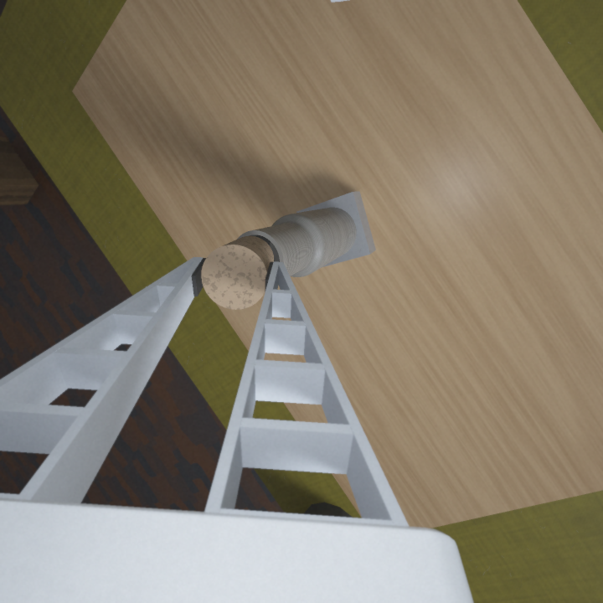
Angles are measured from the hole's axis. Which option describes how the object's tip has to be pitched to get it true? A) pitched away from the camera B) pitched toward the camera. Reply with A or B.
B
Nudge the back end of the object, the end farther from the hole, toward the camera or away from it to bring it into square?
Away from it
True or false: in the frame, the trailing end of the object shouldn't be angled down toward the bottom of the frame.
True
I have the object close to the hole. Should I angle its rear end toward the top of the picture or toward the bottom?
Top
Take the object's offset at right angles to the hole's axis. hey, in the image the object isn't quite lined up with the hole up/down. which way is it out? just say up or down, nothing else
up
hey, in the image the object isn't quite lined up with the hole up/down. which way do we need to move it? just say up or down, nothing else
down
